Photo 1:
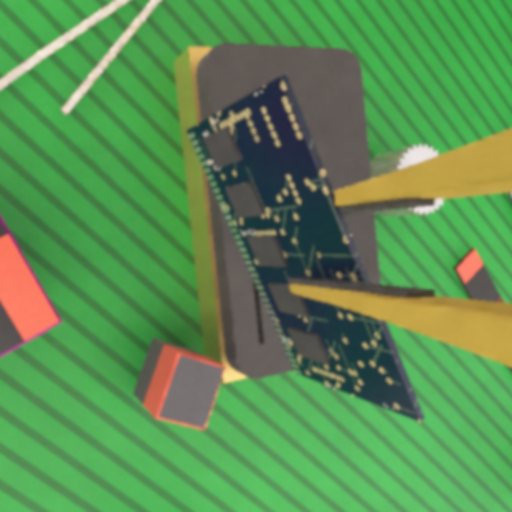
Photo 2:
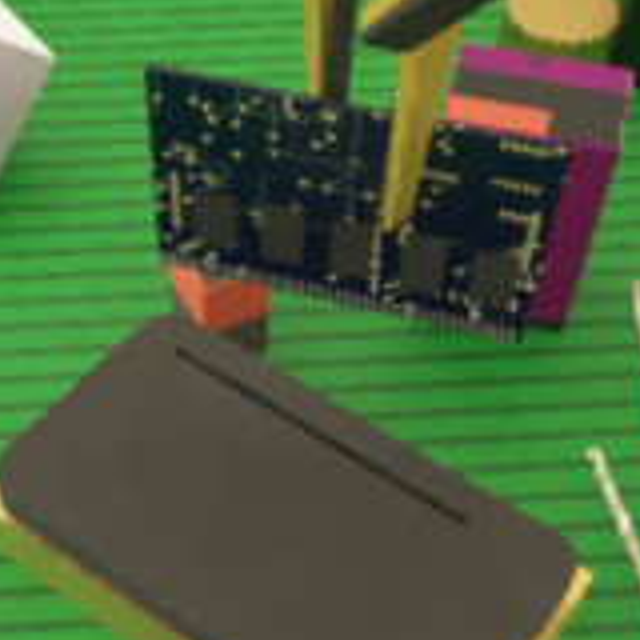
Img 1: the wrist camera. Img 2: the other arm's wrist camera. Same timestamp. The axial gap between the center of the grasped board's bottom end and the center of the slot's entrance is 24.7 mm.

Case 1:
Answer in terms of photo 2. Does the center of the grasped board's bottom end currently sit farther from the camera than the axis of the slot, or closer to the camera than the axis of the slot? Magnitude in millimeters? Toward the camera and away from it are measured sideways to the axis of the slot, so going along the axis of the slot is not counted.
farther, 15.8 mm
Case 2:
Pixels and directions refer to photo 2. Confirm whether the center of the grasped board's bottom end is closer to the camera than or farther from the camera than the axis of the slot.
farther
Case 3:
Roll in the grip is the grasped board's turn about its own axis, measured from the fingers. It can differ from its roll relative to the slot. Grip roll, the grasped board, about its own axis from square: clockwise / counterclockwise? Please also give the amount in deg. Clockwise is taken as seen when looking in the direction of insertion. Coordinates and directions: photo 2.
counterclockwise, 26.6 degrees
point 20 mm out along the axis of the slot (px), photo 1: [279, 229]
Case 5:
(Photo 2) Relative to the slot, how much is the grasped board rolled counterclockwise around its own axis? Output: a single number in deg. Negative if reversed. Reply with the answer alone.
20.1
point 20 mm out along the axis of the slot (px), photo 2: [319, 372]
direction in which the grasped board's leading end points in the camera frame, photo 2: [0.02, 0.55, 0.83]
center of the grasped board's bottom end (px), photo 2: [336, 300]
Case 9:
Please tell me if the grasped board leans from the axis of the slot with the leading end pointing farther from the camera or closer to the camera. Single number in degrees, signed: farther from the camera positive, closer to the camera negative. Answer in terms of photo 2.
1.2
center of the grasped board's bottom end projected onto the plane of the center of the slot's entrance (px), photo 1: [212, 255]
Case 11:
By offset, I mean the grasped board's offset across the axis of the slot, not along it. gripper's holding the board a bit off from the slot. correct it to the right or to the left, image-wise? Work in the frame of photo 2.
to the left
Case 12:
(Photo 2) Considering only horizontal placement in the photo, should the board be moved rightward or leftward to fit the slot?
It should be moved leftward.
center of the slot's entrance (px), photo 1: [250, 231]
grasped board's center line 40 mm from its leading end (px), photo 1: [329, 258]
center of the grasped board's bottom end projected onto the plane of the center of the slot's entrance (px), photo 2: [328, 377]
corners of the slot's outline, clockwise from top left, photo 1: [236, 119], [241, 119], [264, 340], [258, 341]
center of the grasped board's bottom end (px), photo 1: [245, 256]
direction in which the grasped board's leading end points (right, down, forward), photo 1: [-0.43, 0.00, 0.90]
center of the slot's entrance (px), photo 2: [314, 432]
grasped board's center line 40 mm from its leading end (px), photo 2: [349, 149]
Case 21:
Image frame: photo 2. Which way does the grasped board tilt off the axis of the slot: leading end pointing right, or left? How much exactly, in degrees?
right, 0.6 degrees
